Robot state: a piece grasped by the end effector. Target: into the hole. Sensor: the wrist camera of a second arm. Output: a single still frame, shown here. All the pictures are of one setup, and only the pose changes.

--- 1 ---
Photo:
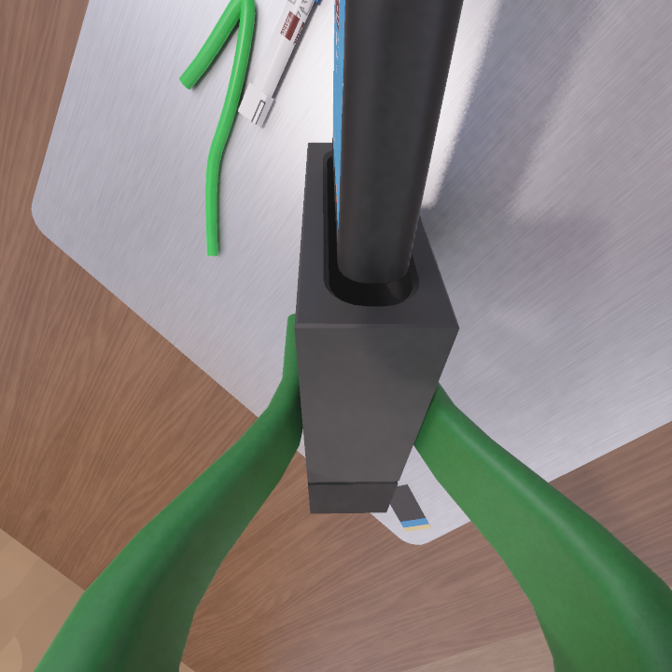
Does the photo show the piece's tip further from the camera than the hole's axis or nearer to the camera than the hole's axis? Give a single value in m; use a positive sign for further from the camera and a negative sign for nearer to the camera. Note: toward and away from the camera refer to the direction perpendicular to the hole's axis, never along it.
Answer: 0.000

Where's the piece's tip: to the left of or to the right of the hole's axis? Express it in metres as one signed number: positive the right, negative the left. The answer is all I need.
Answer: 0.000
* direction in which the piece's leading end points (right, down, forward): [-0.02, 0.66, 0.75]
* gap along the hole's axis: 0.002 m

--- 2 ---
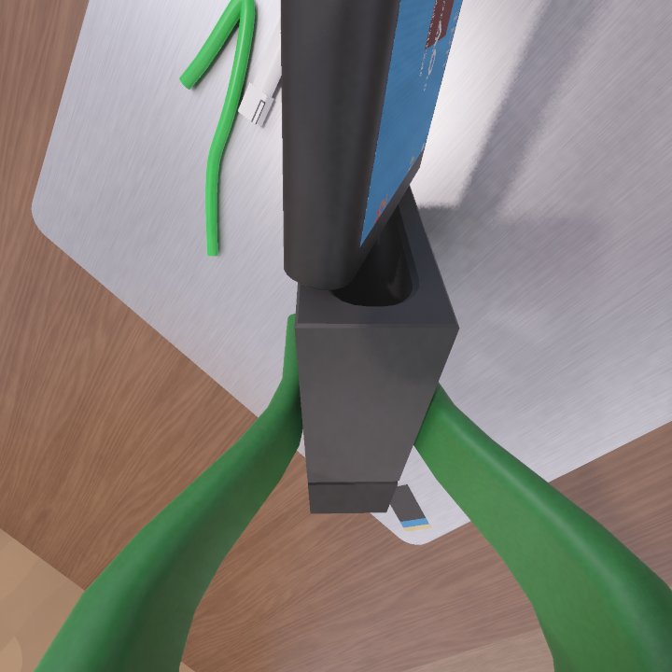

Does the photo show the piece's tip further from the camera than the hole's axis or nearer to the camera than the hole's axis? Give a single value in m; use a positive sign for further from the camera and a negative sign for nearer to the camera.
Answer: -0.003

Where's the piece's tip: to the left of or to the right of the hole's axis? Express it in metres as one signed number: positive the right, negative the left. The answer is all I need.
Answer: +0.001
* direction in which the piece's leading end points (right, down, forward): [-0.09, 0.67, 0.74]
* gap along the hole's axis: 0.001 m

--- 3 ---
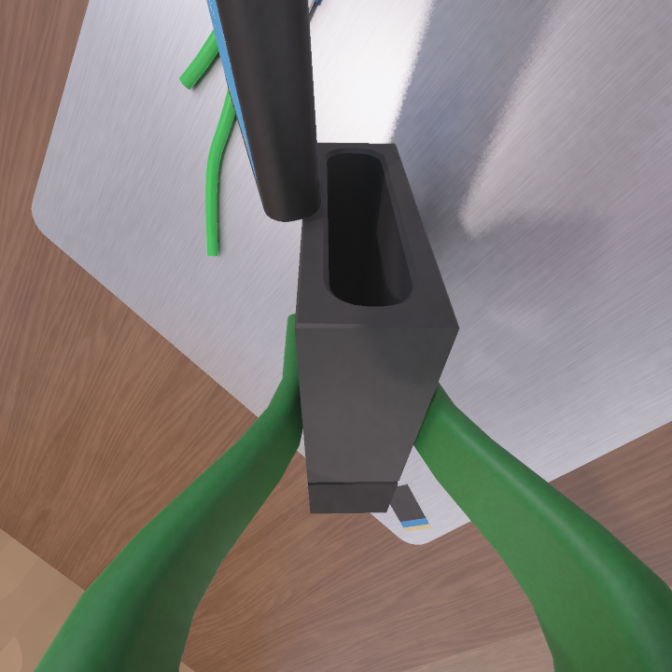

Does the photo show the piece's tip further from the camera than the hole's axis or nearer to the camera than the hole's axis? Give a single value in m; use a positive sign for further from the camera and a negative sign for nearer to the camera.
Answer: +0.016

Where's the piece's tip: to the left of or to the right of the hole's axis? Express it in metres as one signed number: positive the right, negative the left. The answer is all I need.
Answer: -0.017
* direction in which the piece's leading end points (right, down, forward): [0.02, 0.51, 0.86]
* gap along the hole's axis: 0.005 m
